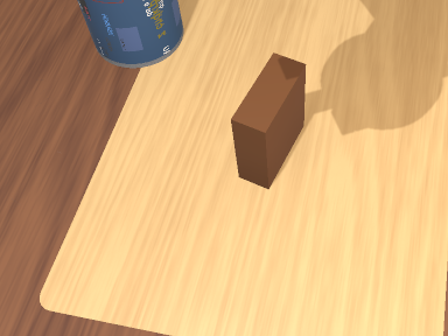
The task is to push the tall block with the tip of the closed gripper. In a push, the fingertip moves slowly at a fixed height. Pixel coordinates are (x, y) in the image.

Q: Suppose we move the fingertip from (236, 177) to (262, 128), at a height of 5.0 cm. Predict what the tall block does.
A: It slides along with almost no turn.
